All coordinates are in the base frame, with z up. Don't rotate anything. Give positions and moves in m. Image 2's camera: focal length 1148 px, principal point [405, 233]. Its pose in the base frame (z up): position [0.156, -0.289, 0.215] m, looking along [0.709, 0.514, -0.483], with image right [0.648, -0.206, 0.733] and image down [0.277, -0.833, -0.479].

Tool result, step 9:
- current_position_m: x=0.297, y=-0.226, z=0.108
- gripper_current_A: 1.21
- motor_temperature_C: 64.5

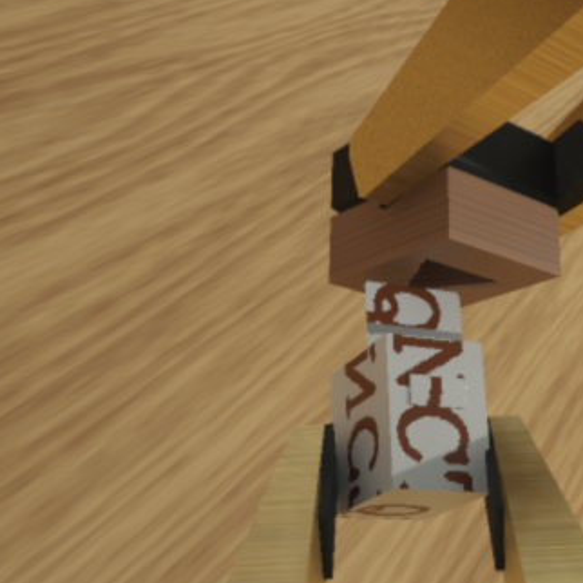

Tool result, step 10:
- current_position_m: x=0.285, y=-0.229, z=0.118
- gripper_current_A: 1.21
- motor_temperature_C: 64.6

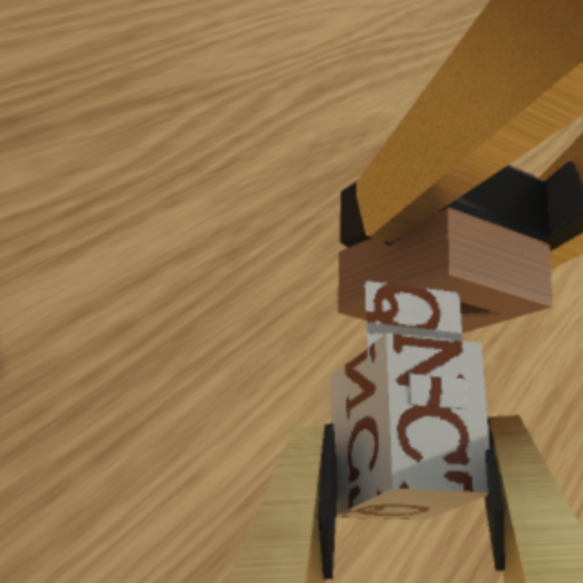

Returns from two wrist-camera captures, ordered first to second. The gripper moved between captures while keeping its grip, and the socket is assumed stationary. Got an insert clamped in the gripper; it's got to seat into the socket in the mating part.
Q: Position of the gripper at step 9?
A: x=0.297, y=-0.226, z=0.108
